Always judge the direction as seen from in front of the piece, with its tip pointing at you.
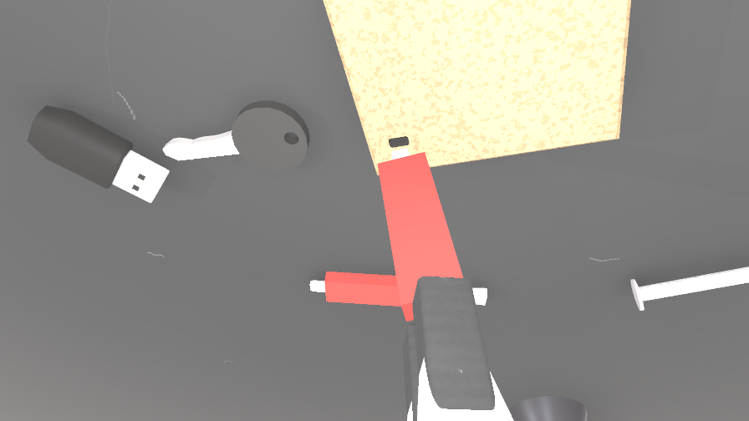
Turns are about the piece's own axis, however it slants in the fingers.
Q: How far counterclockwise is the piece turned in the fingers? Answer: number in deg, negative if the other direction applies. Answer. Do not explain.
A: -18.6
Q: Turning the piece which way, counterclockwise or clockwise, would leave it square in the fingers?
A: Counterclockwise
